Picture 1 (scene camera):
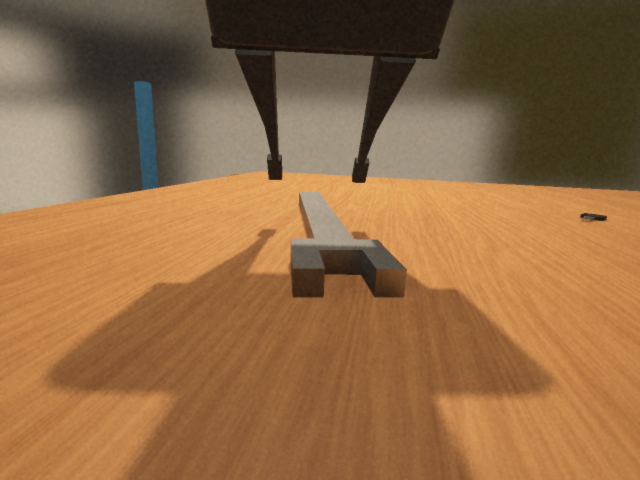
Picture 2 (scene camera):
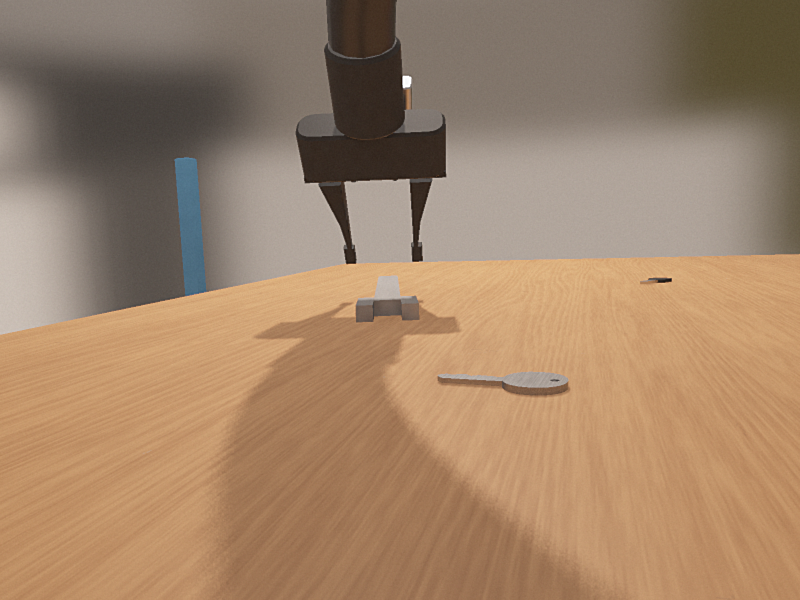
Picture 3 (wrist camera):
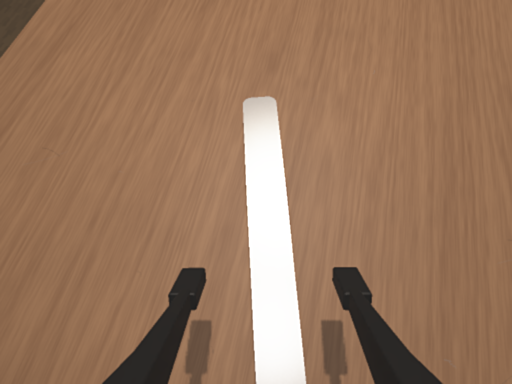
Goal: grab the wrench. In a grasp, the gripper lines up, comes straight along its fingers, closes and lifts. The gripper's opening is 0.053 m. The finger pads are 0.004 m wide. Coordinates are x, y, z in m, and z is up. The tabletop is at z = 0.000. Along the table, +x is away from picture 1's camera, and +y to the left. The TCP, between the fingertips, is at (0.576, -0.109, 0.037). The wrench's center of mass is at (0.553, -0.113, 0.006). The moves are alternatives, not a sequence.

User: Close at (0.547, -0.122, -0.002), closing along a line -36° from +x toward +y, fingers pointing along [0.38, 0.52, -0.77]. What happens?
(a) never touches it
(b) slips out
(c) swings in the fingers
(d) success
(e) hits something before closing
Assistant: e

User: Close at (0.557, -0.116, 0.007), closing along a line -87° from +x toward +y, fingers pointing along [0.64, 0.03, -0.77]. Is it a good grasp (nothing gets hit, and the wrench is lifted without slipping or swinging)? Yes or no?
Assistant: Yes

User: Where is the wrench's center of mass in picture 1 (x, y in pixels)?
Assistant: (321, 224)

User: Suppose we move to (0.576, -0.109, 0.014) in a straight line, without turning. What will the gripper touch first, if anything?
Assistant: Nothing

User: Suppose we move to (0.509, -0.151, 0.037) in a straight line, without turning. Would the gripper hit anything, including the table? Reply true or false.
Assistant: false

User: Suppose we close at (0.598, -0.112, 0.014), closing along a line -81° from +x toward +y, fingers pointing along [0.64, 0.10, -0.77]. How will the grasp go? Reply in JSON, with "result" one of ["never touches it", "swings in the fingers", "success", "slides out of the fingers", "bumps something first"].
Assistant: {"result": "slides out of the fingers"}
